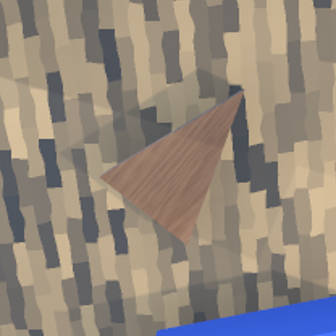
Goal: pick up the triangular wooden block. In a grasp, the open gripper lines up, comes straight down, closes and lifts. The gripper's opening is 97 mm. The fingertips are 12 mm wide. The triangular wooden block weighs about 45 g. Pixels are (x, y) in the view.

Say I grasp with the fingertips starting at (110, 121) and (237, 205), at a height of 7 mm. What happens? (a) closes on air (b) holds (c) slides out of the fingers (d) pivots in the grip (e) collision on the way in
b
